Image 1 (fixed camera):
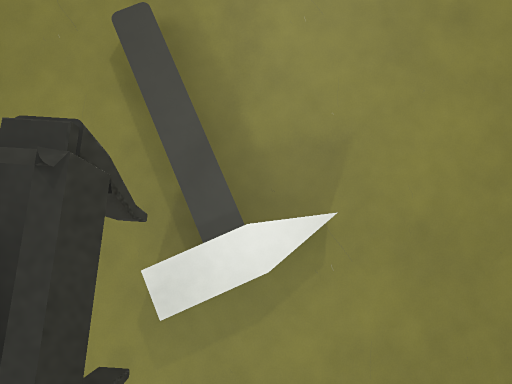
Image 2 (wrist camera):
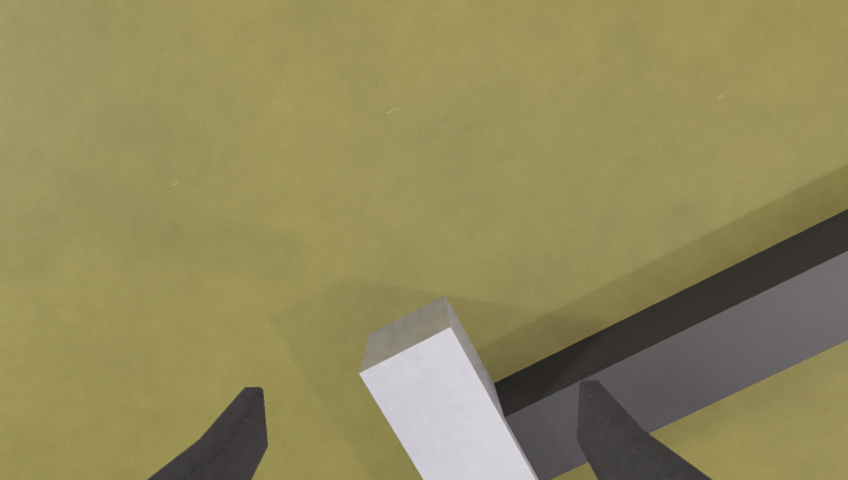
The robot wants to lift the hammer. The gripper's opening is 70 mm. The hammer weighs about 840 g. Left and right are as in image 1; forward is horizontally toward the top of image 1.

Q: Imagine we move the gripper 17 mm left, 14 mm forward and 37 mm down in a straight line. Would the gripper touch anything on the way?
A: No
